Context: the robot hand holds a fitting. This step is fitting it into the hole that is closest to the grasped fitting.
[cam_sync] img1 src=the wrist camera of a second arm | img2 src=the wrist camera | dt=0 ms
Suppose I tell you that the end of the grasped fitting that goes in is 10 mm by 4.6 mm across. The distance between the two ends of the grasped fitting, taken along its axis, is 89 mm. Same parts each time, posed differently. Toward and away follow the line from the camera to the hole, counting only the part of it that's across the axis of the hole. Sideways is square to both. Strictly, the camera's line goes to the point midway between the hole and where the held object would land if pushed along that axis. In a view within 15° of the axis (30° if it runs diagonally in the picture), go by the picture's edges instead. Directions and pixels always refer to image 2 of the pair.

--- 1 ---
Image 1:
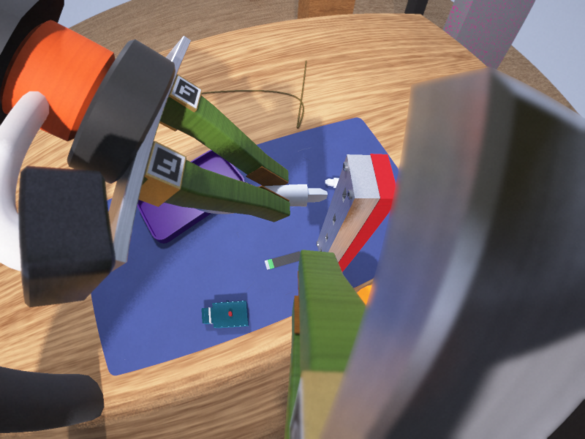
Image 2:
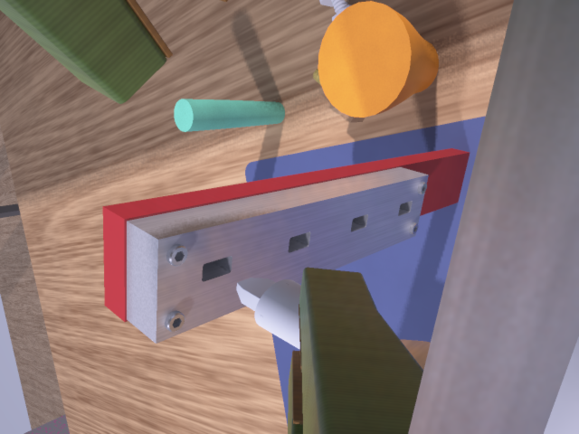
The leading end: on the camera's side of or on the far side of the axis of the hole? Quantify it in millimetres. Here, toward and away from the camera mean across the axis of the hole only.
0.0 mm

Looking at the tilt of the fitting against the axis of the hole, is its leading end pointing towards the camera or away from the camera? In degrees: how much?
0°

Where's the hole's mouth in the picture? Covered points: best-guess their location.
[217, 268]

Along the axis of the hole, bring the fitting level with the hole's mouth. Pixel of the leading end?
[217, 268]

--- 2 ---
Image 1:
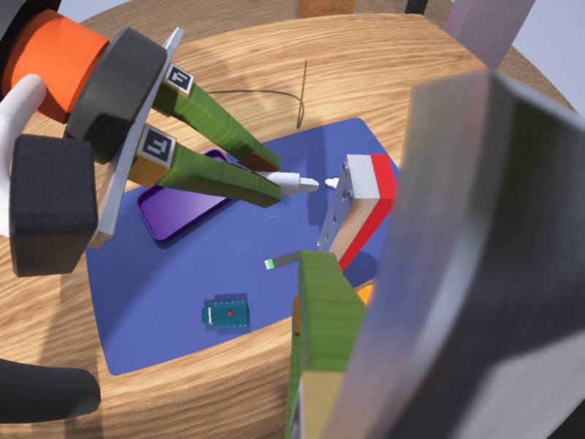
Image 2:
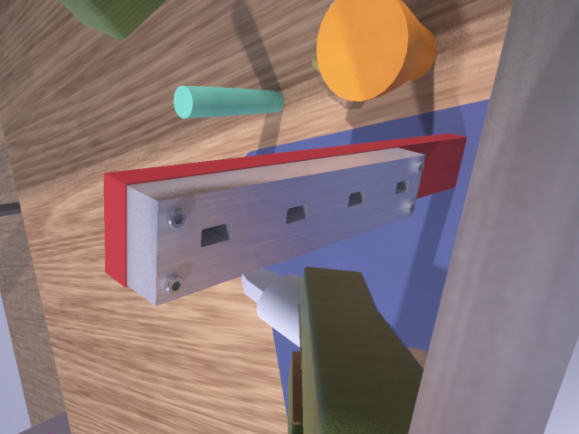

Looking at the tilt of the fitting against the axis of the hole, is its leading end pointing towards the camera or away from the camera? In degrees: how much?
0°

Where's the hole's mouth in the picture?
[216, 234]

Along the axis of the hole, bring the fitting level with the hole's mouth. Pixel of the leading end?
[211, 253]

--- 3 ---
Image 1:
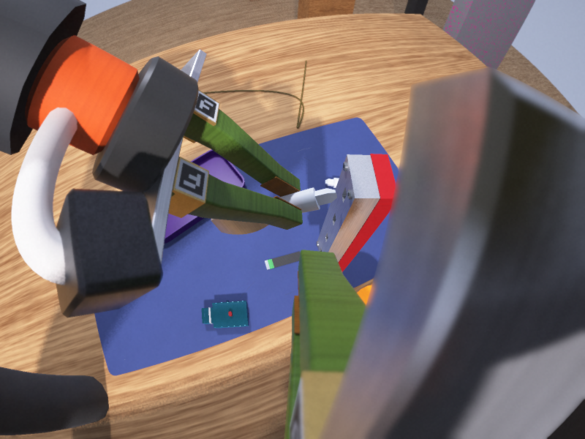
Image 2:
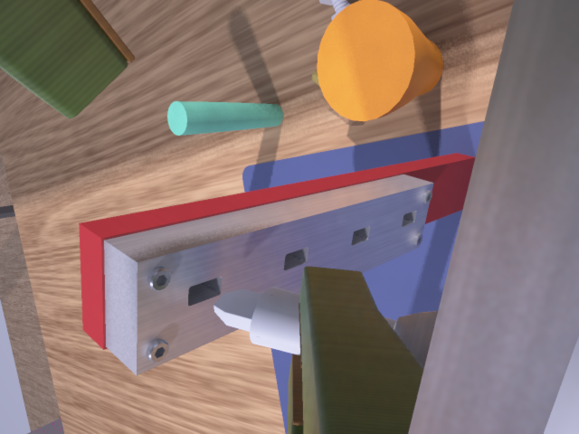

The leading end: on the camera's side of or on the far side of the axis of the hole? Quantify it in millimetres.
far side, 1.5 mm

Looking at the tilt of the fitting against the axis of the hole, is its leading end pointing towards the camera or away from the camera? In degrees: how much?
towards, 13°

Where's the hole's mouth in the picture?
[205, 291]

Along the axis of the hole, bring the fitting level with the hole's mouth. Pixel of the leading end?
[207, 294]

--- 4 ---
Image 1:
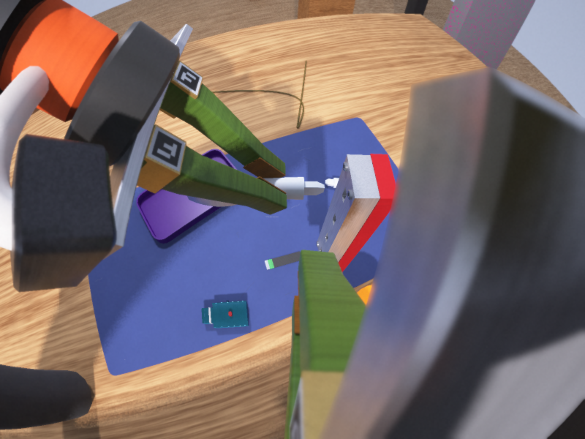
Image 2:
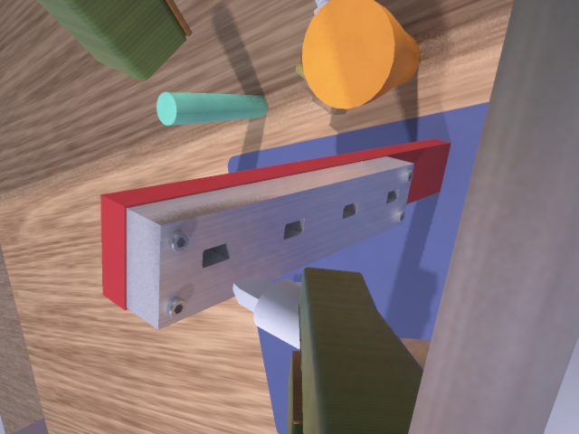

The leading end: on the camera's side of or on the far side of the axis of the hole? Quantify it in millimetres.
camera's side, 1.4 mm

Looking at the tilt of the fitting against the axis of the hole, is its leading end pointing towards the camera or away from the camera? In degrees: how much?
0°

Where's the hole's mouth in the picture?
[216, 254]

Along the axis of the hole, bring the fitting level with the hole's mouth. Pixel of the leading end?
[207, 266]

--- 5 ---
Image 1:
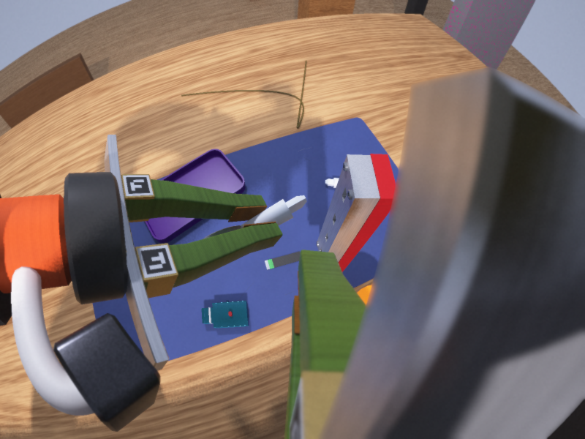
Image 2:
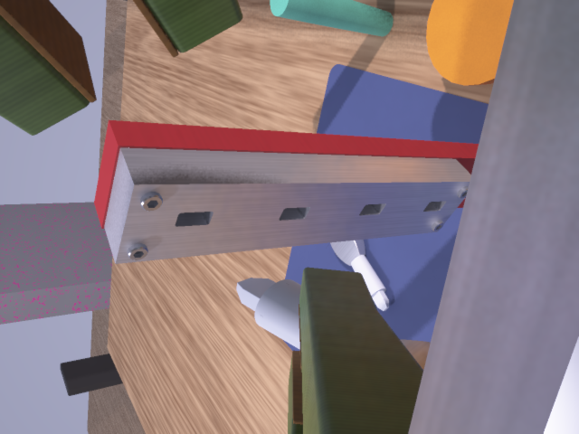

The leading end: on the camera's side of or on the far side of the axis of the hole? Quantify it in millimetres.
far side, 5.2 mm

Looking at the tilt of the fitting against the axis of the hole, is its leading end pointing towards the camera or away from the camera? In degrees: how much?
away, 15°

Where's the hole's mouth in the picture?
[194, 219]

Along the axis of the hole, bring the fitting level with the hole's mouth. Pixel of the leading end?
[213, 222]
